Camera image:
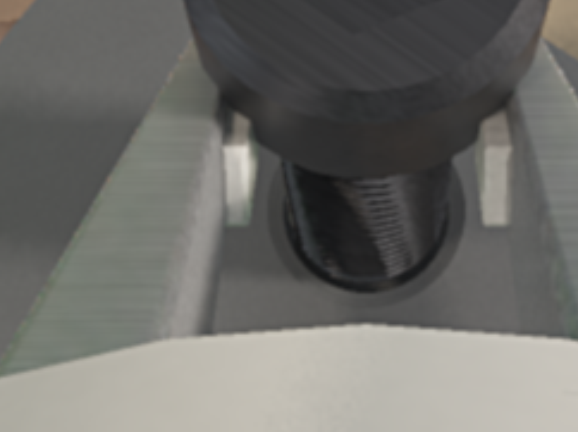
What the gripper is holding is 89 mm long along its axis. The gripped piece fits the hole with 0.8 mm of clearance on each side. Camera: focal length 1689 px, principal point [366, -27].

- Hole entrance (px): [366, 208]
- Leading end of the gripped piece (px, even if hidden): [366, 208]
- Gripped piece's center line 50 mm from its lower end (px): [366, 83]
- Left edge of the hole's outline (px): [282, 208]
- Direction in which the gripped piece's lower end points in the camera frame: [0.00, 0.38, 0.93]

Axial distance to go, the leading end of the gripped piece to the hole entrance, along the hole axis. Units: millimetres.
Can't tell exactly from nearly end-on: probably 0 to 14 mm. A side view would help.
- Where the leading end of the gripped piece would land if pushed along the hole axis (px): [366, 211]

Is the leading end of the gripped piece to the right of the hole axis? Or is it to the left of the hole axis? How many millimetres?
0.0 mm
